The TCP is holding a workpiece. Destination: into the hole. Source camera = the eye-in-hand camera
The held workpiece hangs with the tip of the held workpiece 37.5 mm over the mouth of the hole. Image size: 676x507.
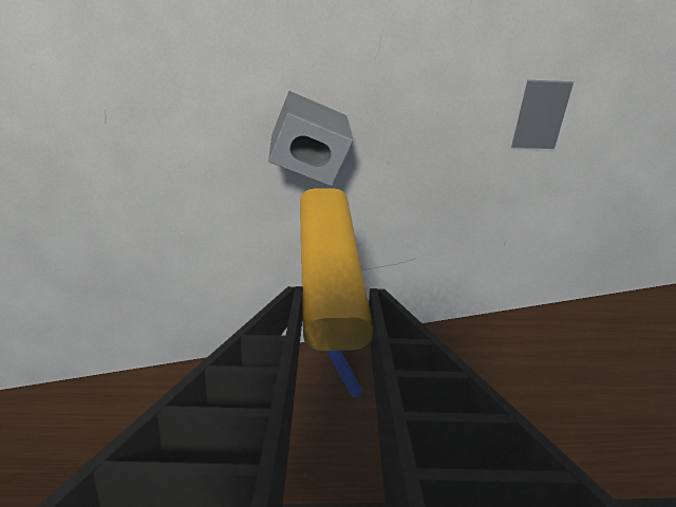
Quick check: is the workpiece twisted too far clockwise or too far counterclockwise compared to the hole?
counterclockwise
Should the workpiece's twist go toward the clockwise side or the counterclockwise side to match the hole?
clockwise
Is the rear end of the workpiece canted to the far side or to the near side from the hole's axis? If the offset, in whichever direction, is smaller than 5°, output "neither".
neither
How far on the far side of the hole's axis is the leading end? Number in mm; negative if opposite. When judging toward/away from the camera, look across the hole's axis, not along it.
1.9
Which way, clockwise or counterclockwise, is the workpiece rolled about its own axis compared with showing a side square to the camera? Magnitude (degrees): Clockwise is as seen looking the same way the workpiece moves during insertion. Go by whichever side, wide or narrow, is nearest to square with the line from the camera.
Clockwise, 7°
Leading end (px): (323, 201)
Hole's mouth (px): (310, 151)
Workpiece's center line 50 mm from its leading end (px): (335, 306)
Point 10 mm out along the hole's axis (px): (311, 162)
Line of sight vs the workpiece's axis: 27°
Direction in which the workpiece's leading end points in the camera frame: [-0.07, -0.55, 0.83]
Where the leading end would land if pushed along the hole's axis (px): (319, 156)
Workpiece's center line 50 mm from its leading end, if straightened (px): (333, 303)
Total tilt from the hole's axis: 1°
